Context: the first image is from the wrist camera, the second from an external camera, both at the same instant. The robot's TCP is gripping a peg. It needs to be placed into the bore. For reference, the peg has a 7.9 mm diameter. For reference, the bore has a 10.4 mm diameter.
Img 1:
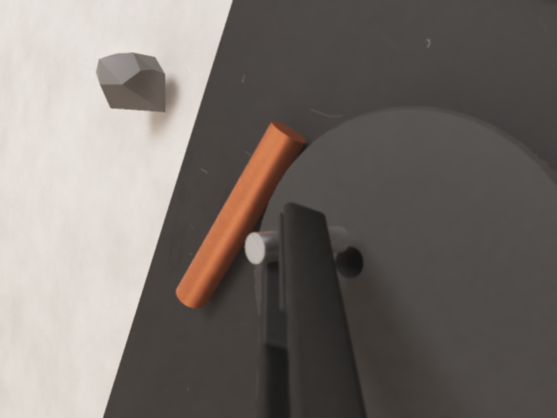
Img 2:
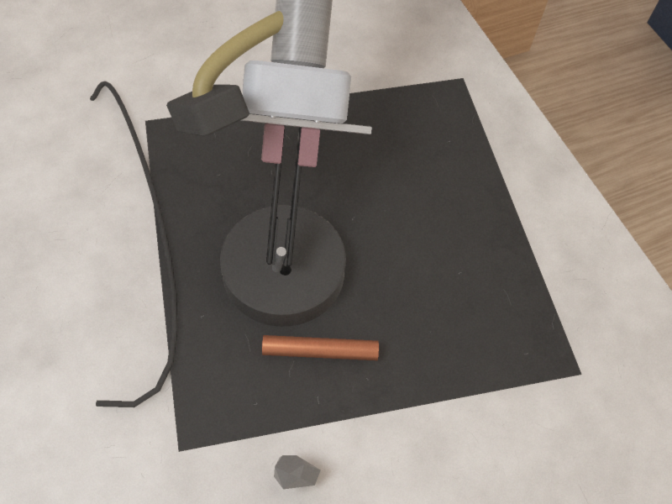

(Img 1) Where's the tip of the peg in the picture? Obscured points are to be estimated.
[339, 239]
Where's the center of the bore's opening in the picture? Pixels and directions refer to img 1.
[349, 262]
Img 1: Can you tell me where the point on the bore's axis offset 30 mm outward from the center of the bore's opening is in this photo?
[290, 267]
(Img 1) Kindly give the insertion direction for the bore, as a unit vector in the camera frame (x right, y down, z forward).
[0.64, 0.05, 0.76]
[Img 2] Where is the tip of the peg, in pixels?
[276, 268]
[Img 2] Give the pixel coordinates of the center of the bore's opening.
[285, 270]
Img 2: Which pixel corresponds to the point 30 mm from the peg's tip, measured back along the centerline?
[280, 252]
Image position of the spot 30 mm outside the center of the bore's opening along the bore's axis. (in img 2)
[284, 252]
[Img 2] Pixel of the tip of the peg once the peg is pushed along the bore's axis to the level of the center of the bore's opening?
[276, 273]
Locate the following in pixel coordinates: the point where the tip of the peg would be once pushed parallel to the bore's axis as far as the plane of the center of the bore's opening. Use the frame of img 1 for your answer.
[354, 239]
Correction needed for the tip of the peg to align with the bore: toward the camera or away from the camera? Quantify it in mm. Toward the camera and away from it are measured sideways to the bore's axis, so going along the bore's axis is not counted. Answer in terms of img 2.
away, 2.5 mm
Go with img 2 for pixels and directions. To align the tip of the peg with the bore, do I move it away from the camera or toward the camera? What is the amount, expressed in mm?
away, 2.5 mm
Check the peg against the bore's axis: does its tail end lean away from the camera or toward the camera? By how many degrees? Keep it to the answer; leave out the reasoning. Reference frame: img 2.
toward, 5 degrees
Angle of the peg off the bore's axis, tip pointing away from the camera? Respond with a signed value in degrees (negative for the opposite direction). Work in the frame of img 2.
5
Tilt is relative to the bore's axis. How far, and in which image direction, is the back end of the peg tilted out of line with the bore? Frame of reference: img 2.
8° to the right
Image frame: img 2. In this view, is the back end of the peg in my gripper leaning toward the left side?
No
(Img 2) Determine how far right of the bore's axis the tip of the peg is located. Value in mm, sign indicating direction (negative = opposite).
-7.2
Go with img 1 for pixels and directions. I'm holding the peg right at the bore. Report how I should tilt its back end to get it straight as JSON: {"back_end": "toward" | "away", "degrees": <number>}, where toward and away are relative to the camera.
{"back_end": "toward", "degrees": 9}
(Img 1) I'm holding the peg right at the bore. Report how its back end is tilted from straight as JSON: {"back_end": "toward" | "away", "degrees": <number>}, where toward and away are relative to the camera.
{"back_end": "away", "degrees": 9}
